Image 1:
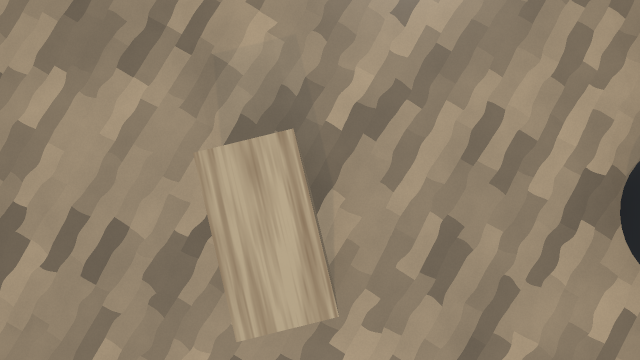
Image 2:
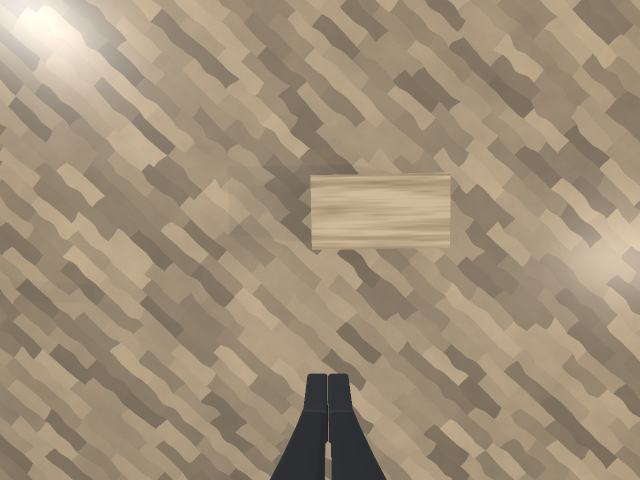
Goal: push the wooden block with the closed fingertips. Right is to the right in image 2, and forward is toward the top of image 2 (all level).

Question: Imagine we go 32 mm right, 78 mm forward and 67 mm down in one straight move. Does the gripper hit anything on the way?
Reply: No
